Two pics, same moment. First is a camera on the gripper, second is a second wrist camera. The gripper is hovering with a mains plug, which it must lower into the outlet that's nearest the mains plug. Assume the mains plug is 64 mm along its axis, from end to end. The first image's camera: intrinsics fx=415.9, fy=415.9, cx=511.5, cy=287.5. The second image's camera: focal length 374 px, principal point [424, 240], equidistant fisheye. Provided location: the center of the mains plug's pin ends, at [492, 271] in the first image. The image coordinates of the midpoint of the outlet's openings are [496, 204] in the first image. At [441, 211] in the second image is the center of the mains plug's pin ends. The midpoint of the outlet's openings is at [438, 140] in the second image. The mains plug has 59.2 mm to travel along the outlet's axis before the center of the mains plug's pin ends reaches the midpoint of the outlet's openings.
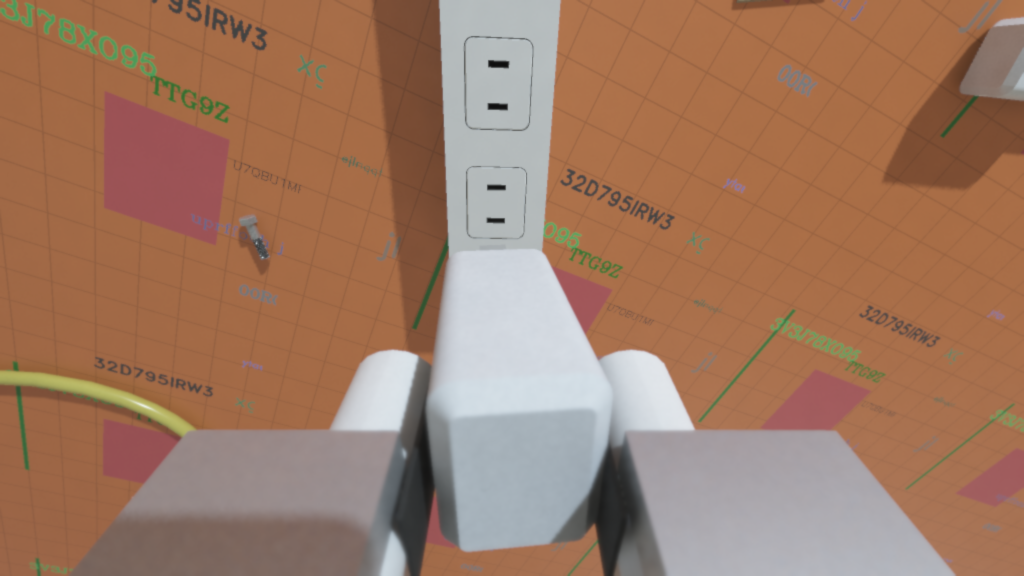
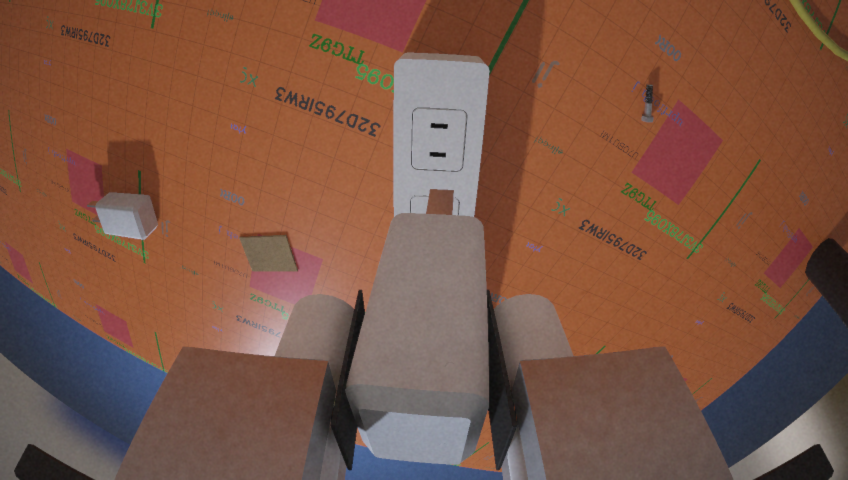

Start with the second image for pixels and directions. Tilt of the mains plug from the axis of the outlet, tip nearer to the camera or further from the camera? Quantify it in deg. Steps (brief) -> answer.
If it were straight, the mains plug would be seen about 30° from end-on
It's seen about 33° from end-on
Its tail end leans 33 - 30 = 3° further from the camera, so its tip points nearer to the camera
Answer: nearer, 3°
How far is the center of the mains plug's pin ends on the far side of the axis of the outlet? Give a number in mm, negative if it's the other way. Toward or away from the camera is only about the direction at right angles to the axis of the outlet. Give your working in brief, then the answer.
The second image: tip at [441, 211], outlet at [438, 140]
The first image: tip at [492, 271], outlet at [496, 204]
Let g be the gap along the axis, d the offset away from the second image's camera, and s the offset to the right in the second image
s ≈ 1.5 mm
In the second image it looks 19.2 mm out along the axis: 0.32 g + 0.95 d - 0.01 s = 19.2
In the first image it looks 16.5 mm out along the axis: 0.28 g - 0.96 d - 0.03 s = 16.5
Solving: g = 59.6 mm, d = 0.1 mm
Answer: 0.1
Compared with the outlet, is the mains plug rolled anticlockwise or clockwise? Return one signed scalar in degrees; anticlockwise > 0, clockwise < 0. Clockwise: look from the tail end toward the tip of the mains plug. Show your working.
Across its tip, its midline runs from [429, 210] to [452, 211]
Matched to the outlet, that would run from [430, 210] to [452, 212]
So it's rolled about 2° anticlockwise
Answer: 2
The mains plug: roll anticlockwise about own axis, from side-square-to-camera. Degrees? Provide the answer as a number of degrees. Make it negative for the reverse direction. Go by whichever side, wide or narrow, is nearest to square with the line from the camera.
4
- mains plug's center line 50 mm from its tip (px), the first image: [511, 402]
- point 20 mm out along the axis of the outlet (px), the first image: [496, 221]
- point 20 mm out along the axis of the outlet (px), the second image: [437, 158]
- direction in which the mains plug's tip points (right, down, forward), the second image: [0.09, -0.61, 0.79]
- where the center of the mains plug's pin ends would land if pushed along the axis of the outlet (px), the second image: [442, 140]
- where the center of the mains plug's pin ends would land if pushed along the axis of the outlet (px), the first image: [492, 204]
